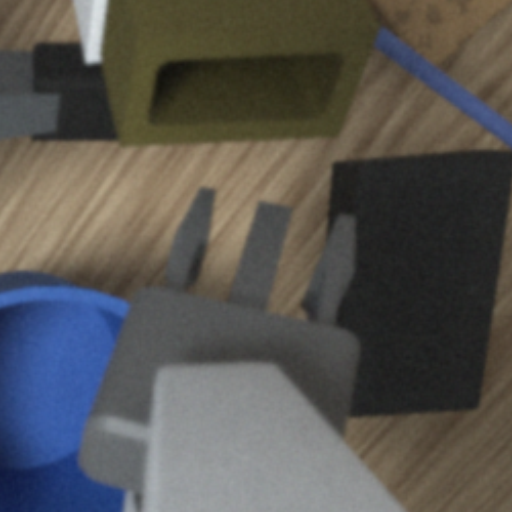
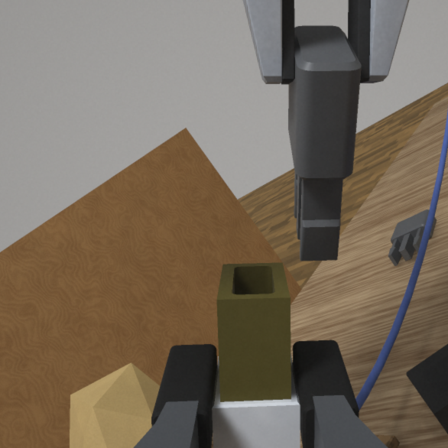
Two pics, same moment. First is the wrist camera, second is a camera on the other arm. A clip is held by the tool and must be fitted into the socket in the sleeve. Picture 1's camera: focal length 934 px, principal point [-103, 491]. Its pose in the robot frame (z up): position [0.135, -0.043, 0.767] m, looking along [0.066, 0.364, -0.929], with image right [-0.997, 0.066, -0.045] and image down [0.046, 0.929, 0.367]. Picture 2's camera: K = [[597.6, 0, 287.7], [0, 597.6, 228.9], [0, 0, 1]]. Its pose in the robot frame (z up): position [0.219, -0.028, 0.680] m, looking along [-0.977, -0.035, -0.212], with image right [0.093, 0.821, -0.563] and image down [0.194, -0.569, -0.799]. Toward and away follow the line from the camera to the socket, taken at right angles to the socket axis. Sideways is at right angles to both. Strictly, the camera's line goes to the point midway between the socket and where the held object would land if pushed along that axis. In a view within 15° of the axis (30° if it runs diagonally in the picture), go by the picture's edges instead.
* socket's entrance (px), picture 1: [243, 90]
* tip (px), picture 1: [268, 226]
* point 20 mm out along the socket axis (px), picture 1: [284, 204]
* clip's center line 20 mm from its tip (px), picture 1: [236, 341]
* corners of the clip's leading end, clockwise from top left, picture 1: [200, 185], [356, 217], [335, 266], [187, 235]
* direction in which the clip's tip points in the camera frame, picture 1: [0.38, -0.77, 0.51]
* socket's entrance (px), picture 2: [253, 279]
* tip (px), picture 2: [314, 235]
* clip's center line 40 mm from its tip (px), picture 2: [322, 44]
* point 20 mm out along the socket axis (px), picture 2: [251, 181]
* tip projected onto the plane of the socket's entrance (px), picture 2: [314, 271]
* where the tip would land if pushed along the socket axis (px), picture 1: [253, 185]
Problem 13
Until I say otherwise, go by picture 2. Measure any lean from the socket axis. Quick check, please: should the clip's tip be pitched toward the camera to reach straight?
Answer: Yes
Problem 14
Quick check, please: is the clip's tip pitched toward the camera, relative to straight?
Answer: No
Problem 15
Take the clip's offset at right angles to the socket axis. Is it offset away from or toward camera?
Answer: Away
